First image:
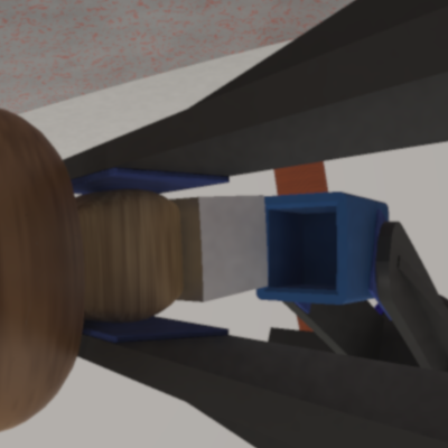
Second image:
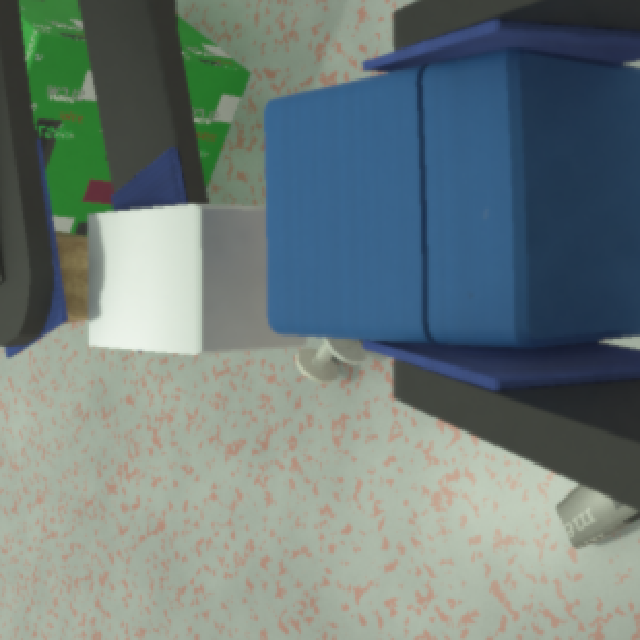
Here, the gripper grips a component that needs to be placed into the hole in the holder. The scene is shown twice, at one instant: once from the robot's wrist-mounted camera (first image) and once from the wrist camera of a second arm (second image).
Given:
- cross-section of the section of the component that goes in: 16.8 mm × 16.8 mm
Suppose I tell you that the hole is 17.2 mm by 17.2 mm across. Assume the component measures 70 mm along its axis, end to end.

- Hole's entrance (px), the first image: [300, 248]
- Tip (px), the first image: [232, 240]
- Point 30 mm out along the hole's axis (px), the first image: [228, 246]
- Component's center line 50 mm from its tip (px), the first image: [41, 264]
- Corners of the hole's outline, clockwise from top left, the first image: [266, 209], [334, 205], [334, 290], [266, 287]
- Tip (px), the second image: [256, 278]
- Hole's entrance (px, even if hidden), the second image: [356, 217]
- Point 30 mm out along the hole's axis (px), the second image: [195, 229]
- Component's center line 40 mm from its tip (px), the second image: [73, 278]
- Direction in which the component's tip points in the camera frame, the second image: [0.56, -0.05, -0.83]
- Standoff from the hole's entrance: 19 mm
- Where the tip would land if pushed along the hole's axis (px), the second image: [366, 277]
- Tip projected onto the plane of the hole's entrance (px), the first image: [276, 242]
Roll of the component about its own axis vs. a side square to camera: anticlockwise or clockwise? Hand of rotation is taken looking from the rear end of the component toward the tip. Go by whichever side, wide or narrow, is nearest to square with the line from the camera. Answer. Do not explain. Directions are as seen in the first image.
Clockwise
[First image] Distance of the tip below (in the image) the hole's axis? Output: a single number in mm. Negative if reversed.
-1
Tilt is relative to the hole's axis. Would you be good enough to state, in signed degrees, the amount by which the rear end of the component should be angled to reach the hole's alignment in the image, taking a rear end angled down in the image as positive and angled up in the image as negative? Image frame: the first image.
-5°
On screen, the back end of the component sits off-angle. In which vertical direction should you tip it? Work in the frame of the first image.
Up
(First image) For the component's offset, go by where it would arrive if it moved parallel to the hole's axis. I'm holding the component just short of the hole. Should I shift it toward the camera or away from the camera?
I should shift it toward the camera.
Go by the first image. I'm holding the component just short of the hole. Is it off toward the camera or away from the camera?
It's off away from the camera.
